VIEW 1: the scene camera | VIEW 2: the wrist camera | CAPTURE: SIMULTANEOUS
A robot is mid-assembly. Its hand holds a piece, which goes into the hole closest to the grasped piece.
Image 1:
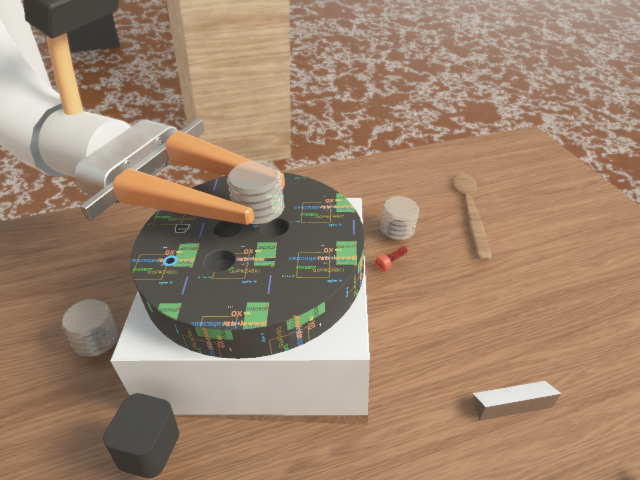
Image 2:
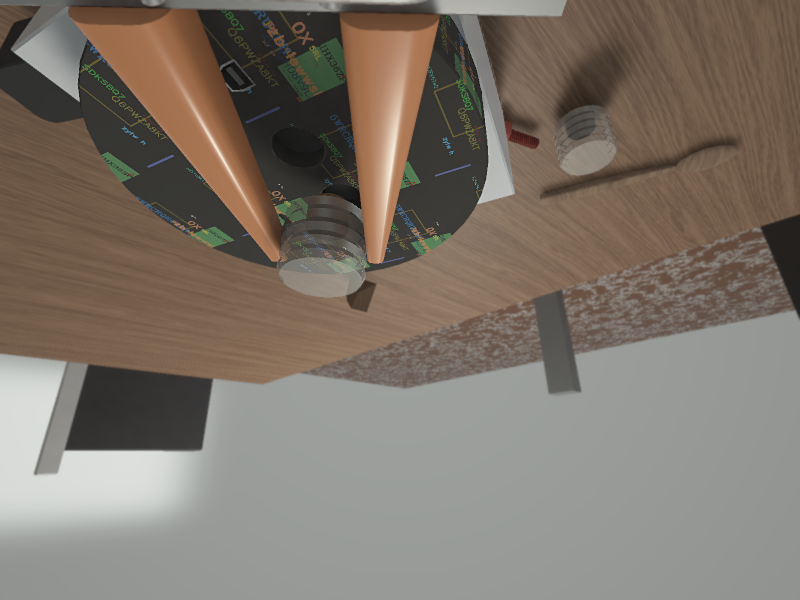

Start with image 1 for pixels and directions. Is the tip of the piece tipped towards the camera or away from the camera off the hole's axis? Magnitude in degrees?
0 deg
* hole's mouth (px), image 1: [274, 226]
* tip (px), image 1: [260, 217]
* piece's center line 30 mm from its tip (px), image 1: [254, 182]
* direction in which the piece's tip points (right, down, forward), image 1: [0.05, 0.74, 0.67]
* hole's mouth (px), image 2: [342, 200]
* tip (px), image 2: [329, 206]
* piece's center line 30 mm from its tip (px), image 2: [322, 264]
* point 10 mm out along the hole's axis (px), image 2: [341, 217]
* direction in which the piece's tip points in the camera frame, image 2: [0.01, -0.90, 0.44]
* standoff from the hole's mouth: 0.95 cm
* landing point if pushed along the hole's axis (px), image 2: [331, 189]
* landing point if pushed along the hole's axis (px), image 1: [262, 227]
